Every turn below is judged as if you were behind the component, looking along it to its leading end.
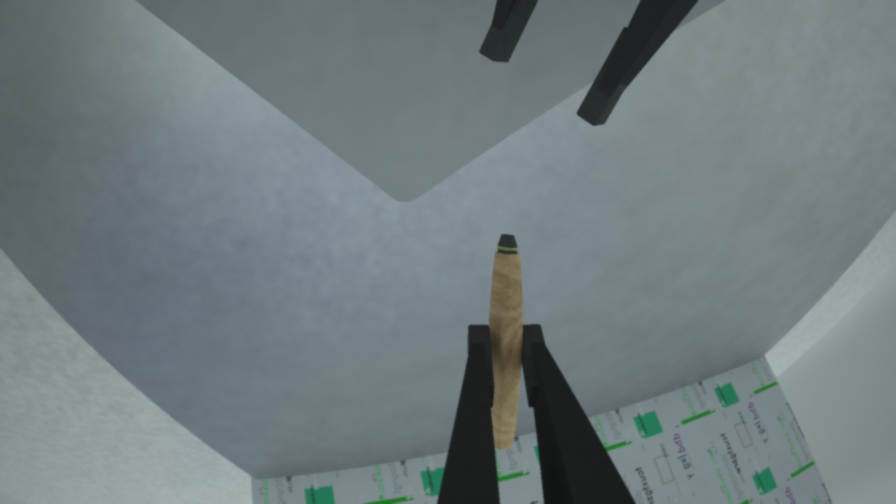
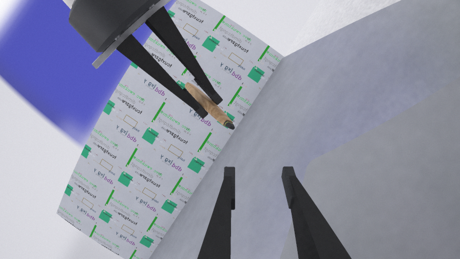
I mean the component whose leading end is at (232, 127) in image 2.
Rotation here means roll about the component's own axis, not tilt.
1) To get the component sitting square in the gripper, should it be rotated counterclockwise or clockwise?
counterclockwise

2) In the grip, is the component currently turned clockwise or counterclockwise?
clockwise
